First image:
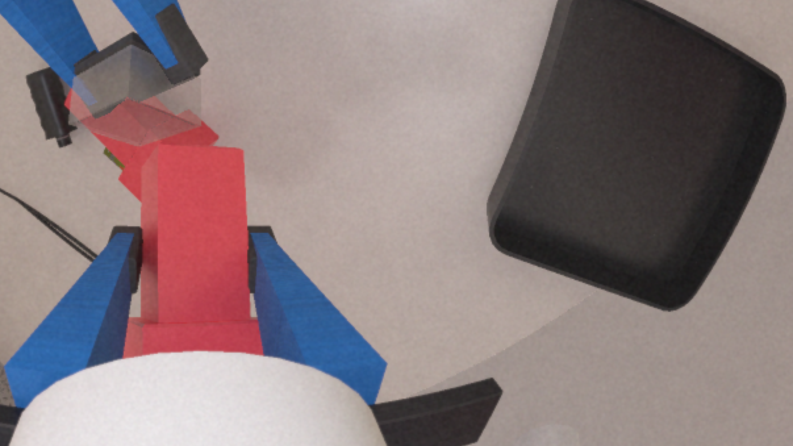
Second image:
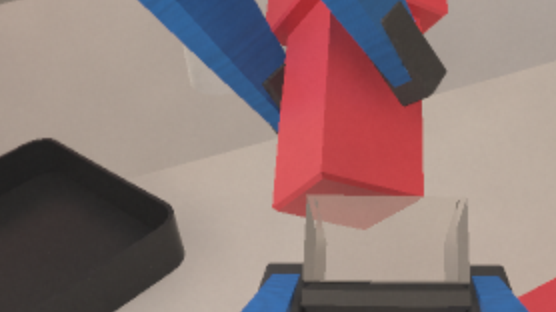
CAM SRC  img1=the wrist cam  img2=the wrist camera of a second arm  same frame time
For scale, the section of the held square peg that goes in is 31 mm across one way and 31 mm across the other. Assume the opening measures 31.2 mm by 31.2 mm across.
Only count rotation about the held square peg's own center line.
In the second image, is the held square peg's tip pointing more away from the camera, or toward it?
Toward
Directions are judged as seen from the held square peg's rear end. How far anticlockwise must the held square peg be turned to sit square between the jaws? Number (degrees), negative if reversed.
16
